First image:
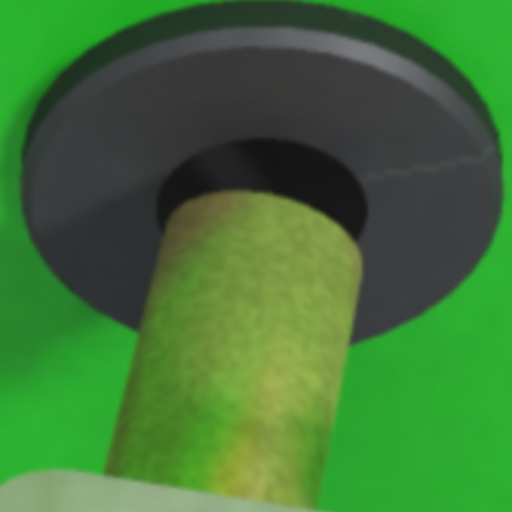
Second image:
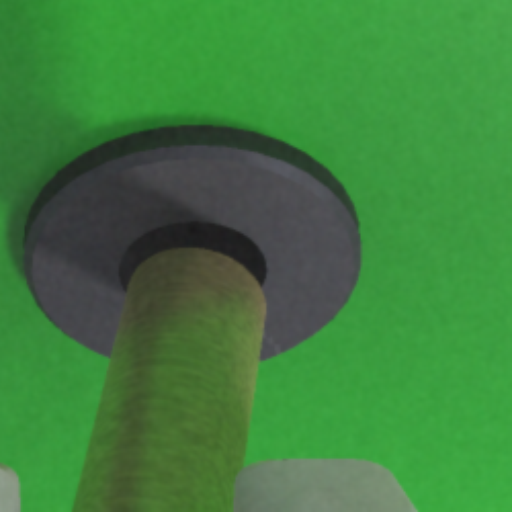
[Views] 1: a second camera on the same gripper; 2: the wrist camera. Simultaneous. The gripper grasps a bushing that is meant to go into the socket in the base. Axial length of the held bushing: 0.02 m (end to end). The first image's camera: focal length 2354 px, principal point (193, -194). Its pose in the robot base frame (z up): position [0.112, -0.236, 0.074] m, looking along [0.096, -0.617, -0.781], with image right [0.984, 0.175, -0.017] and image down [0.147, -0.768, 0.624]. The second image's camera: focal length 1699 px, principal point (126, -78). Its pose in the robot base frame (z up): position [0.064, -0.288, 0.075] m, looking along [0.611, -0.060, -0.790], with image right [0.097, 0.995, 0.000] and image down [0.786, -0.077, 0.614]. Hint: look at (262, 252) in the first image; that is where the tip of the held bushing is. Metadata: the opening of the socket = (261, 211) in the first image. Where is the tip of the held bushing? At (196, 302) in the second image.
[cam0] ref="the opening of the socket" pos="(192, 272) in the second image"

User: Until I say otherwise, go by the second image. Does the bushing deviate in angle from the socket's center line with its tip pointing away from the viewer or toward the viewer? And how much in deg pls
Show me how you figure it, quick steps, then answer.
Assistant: Tip at (196, 302)
10 mm back along its center line: (162, 475)
If it were straight, that would be at (204, 503)
The difference has a component of 23.5 px toward the viewer
At about 14.92 px/mm, that's 23.5 / 14.92 = 1.6 mm
Its tail end leans asin(1.6 / 10) = 9° that way, so its tip points away from the viewer
Answer: away, 9 degrees

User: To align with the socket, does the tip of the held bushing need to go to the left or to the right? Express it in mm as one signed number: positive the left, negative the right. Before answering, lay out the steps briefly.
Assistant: Tip at (196, 302), socket at (192, 272)
Gap along the axis ≈ 1.7 mm
Pushed straight in, it lands at (195, 272)
Its miss has a component of 2.3 px to the right
Scale that way ≈ 22.31 px/mm
Offset = 2.3 / 22.31 = 0.1 mm
Answer: 0.1

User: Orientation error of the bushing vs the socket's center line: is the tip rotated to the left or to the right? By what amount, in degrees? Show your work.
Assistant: Tip at (196, 302)
10 mm back along its center line: (162, 475)
If it were straight, that would be at (204, 503)
The difference has a component of 40.8 px to the left
At about 25.53 px/mm, that's 40.8 / 25.53 = 1.6 mm
Its tail end leans asin(1.6 / 10) = 9° that way, so its tip points to the right
Answer: right, 9 degrees
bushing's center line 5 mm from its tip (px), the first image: (231, 394)
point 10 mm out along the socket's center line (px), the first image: (263, 482)
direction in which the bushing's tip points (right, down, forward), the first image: [0.21, -0.70, 0.68]
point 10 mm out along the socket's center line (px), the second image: (200, 465)
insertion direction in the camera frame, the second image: [0.00, -0.61, 0.79]
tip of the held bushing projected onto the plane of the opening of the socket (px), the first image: (262, 209)

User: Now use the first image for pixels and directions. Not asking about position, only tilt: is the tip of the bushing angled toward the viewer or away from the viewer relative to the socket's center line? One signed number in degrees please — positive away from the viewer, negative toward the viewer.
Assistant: -7

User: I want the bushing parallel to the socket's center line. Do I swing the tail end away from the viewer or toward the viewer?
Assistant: toward
